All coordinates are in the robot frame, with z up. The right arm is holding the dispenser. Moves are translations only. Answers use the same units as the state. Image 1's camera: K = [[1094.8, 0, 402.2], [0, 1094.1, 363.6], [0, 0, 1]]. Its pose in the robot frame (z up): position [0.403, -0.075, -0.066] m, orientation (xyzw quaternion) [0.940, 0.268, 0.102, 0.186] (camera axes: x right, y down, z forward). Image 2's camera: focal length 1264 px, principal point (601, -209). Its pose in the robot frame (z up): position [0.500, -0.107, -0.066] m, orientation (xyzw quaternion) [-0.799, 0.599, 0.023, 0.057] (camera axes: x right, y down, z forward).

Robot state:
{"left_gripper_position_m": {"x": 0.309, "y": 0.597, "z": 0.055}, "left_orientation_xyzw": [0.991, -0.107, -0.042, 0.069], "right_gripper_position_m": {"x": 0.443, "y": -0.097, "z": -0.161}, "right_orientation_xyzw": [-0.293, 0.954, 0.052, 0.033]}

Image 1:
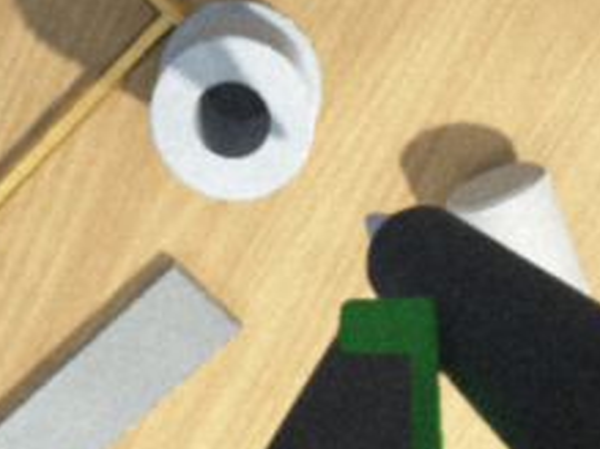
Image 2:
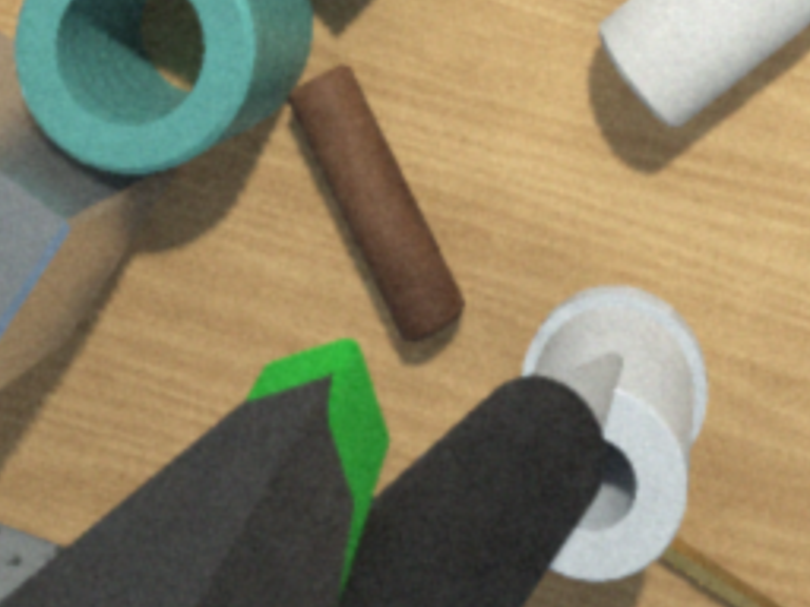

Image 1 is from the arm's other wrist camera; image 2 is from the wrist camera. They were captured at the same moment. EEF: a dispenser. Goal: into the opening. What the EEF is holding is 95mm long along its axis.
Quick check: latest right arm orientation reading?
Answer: [-0.293, 0.954, 0.052, 0.033]
